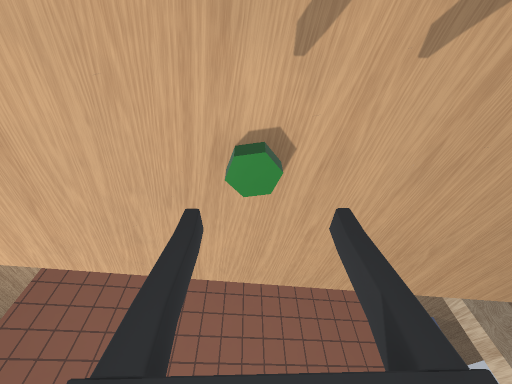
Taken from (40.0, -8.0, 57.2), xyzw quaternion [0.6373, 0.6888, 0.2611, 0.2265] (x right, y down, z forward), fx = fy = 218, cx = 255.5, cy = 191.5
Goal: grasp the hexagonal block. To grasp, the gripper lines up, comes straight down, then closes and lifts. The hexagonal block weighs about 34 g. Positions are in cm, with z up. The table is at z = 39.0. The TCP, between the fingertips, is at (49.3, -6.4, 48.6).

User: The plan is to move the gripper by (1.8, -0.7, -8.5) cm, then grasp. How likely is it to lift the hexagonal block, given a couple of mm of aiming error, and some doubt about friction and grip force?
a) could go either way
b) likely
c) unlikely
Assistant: b

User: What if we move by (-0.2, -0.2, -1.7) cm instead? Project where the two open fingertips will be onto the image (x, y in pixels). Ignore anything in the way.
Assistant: (202, 197) and (322, 197)

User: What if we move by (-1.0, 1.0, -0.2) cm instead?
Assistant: (219, 206) and (353, 206)

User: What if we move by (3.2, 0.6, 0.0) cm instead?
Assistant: (214, 252) and (326, 251)

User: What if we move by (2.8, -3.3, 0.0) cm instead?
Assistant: (152, 247) and (269, 246)

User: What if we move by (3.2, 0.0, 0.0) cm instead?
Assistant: (205, 252) and (317, 251)

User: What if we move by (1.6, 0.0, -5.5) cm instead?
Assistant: (214, 182) and (306, 182)

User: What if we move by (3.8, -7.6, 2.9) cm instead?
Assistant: (61, 299) and (197, 297)

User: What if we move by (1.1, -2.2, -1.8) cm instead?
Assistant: (173, 210) and (287, 209)
